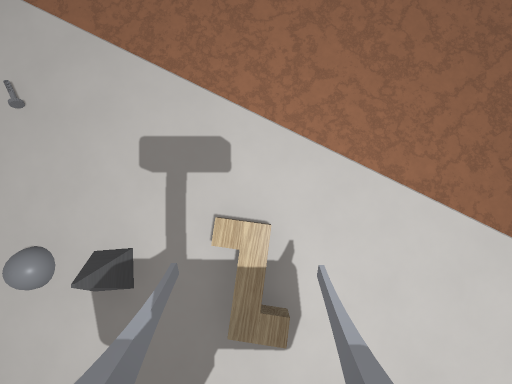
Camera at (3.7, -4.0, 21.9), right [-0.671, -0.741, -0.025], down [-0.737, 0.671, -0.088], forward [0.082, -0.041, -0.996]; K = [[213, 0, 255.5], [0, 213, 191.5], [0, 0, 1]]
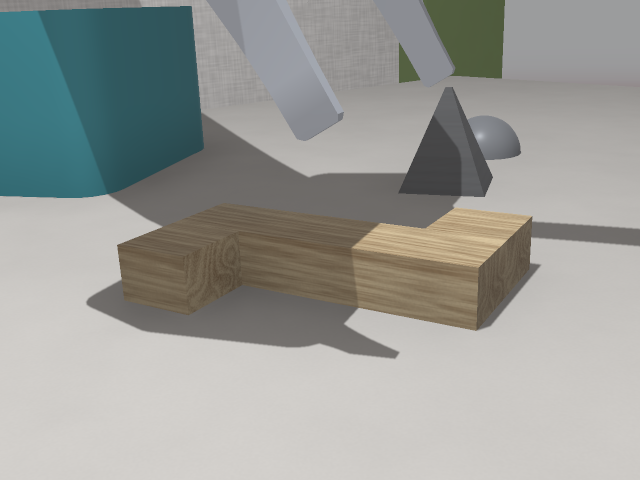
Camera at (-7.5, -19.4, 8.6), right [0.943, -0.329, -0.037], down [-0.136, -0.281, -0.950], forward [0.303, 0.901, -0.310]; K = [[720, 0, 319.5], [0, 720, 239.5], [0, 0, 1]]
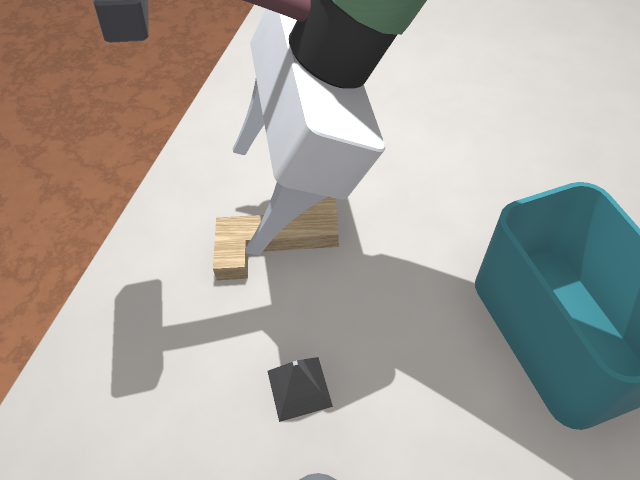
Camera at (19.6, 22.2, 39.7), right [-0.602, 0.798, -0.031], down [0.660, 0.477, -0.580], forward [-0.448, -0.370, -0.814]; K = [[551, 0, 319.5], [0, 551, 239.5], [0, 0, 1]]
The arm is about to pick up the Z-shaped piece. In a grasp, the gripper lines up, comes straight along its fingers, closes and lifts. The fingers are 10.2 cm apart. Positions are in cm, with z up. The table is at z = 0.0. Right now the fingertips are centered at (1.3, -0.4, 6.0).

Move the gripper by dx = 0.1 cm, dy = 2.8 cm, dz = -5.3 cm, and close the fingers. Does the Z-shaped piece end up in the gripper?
Yes

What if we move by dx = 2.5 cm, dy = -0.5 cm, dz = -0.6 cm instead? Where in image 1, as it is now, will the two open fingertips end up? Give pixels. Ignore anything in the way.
(165, 236) and (297, 238)

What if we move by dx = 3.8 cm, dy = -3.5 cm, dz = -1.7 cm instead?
(188, 199) and (310, 200)
